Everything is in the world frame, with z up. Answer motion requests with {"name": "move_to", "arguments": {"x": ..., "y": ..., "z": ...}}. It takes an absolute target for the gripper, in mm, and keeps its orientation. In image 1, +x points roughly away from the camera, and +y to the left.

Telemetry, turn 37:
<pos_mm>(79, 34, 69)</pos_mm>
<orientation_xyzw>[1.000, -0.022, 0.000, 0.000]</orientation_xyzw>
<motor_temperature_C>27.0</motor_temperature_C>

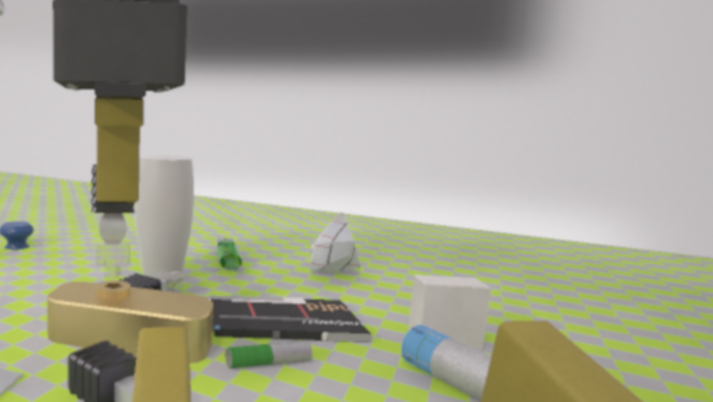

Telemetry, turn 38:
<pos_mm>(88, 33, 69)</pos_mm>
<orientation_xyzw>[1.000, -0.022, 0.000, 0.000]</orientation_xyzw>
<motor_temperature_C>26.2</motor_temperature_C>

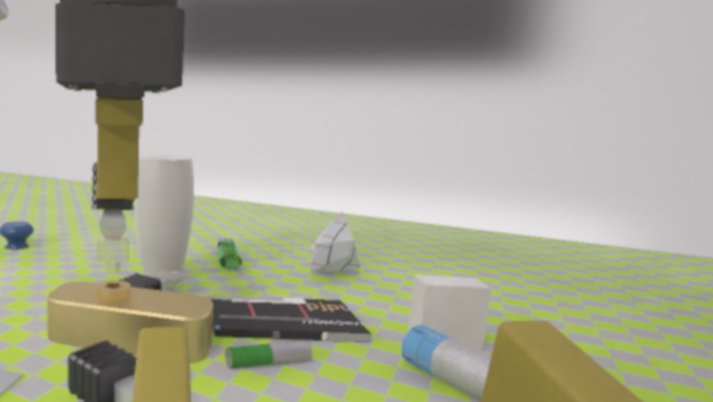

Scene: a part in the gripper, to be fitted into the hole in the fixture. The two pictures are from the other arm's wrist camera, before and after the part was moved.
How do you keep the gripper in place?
{"name": "move_to", "arguments": {"x": 88, "y": 33, "z": 69}}

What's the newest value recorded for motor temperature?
26.2 C
